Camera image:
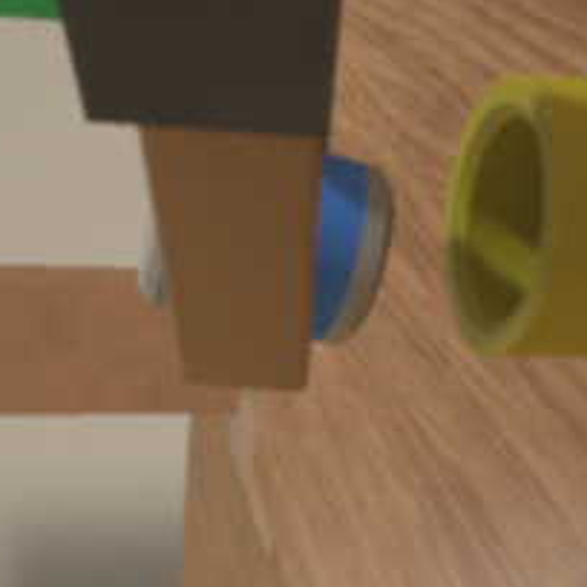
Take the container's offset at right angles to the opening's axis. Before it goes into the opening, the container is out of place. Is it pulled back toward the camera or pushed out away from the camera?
Pushed out

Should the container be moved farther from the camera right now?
No

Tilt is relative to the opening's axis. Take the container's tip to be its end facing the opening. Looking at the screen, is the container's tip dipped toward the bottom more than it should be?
Yes

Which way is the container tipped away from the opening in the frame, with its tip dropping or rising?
dropping

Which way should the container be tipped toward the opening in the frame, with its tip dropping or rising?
rising

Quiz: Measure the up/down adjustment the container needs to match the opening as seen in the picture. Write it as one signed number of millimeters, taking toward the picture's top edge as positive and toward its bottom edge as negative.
+7 mm

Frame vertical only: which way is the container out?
Toward the bottom

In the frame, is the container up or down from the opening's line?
It's down from the line in the frame.
